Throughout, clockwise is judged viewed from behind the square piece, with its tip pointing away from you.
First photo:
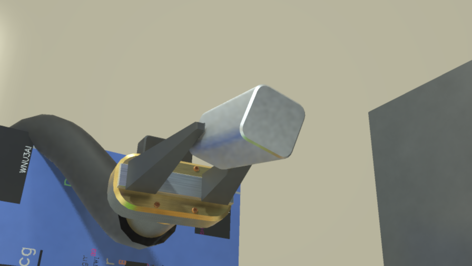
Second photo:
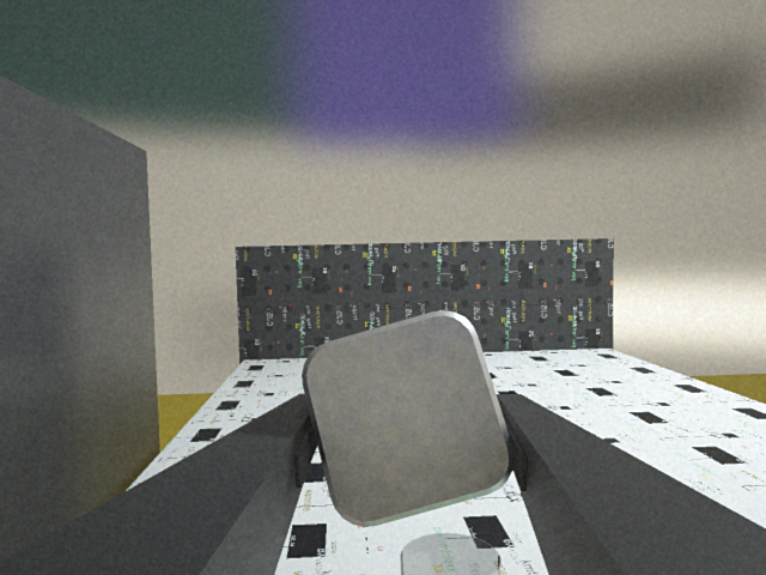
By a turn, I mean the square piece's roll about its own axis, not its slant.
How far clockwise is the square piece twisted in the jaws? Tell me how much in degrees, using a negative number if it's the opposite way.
-15.7
